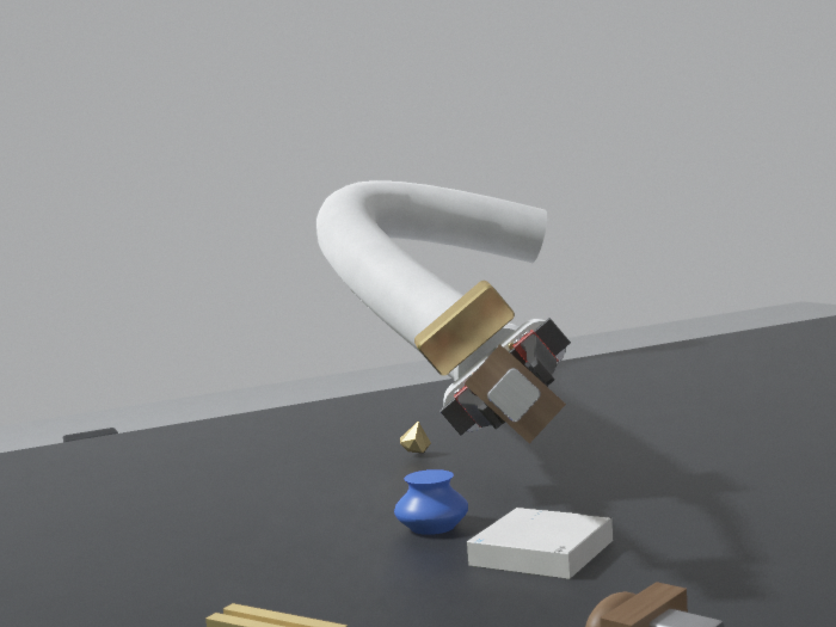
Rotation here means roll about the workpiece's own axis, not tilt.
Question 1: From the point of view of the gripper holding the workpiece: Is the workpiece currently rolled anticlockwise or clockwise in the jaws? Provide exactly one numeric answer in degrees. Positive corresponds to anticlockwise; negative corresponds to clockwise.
-7
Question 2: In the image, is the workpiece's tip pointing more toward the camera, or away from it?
toward
